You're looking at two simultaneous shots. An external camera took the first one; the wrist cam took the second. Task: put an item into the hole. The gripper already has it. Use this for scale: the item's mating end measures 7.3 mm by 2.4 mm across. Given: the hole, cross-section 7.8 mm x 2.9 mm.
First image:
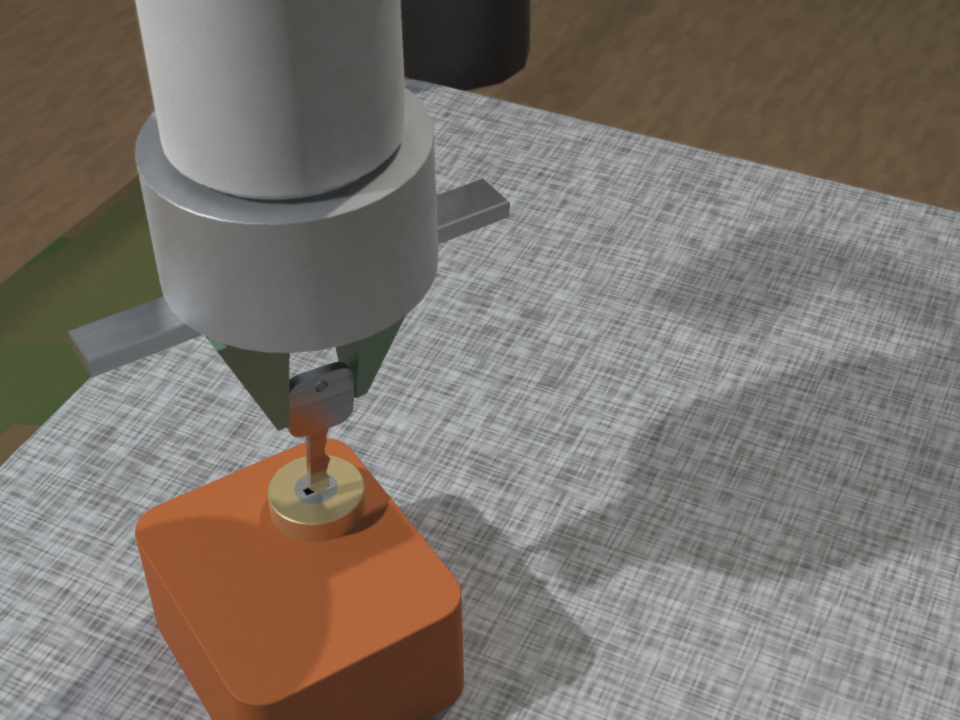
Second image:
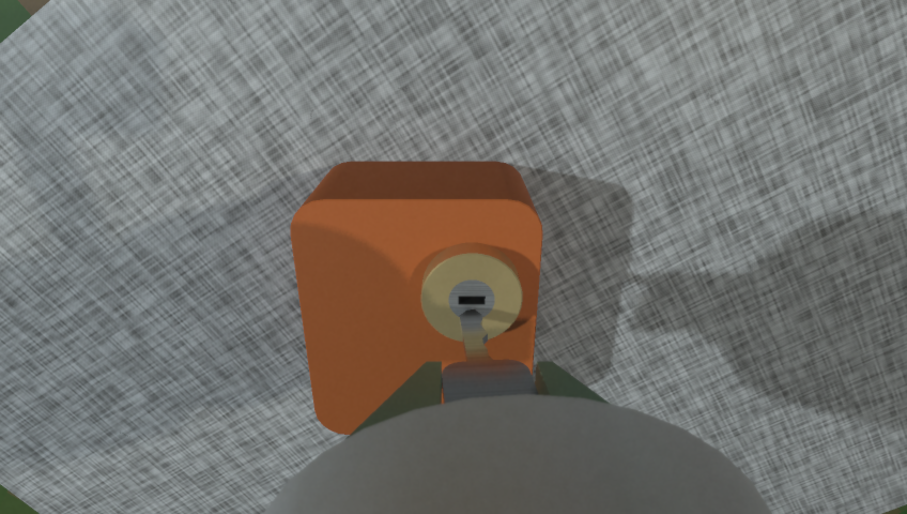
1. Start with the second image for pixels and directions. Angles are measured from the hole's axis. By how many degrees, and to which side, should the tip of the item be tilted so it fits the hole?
4.9° to the right
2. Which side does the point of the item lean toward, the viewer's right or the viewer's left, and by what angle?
The viewer's left, 4.9°
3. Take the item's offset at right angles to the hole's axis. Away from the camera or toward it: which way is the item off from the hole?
away
